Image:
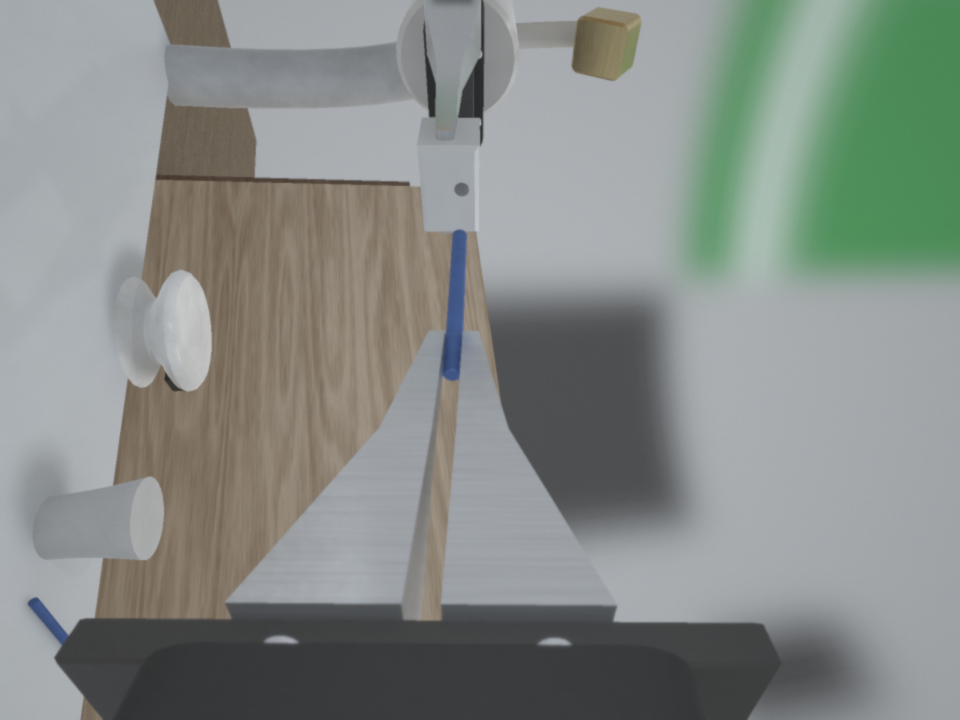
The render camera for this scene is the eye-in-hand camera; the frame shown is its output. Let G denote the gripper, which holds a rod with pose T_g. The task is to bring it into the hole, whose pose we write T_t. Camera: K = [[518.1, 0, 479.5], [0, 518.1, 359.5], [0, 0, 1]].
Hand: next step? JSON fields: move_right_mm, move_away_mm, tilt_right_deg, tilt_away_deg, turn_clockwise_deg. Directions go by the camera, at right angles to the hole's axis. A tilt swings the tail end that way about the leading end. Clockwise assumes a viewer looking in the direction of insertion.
{"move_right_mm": -0.1, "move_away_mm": -1.9, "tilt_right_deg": 0, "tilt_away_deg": 0, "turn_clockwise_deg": 0}
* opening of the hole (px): (461, 189)
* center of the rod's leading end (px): (459, 234)
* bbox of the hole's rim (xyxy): [454, 182, 469, 196]
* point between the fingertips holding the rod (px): (454, 338)
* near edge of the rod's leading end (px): (460, 228)
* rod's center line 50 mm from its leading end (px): (454, 335)
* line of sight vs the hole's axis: 30°
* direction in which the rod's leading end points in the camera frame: [0.01, -0.75, 0.66]
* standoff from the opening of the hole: 27 mm
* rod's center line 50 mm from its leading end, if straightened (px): (454, 334)
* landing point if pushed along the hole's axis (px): (461, 194)
